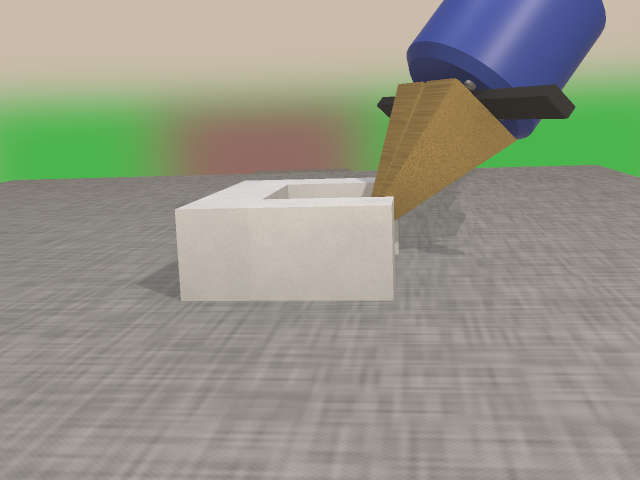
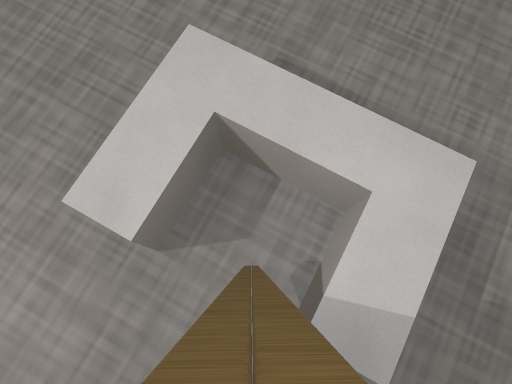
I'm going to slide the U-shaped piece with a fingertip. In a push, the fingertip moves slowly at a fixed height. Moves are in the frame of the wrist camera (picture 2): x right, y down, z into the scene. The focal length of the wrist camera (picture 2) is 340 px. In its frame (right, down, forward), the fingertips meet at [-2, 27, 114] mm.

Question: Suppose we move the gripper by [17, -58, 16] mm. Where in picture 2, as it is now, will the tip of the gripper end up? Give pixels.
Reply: [295, 111]

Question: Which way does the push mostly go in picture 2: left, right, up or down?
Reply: up

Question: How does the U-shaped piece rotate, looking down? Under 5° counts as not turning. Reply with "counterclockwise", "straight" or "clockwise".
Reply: straight

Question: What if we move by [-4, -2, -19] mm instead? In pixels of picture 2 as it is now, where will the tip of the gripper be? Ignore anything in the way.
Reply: [236, 282]

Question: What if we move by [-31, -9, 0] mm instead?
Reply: [159, 245]

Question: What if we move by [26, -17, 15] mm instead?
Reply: [320, 219]

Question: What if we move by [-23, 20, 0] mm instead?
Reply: [183, 332]
